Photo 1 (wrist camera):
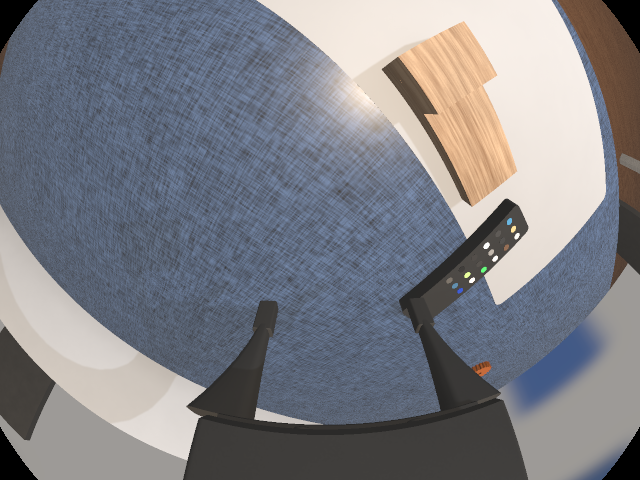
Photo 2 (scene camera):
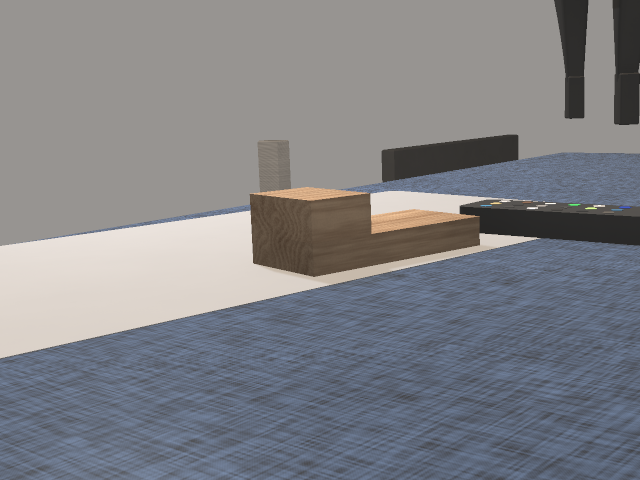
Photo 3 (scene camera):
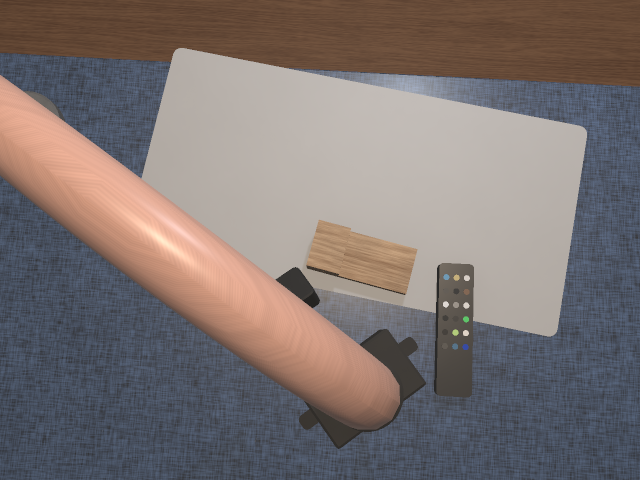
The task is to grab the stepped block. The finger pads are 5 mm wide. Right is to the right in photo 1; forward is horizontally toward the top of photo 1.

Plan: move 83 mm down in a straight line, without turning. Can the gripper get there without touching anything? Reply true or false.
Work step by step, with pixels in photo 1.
Path of the gripper's tip: [343, 305] to [337, 234]
Height above the table: 73 mm to -9 mm
After 74 mm, a finger hits the table at [392, 242].
Answer: false
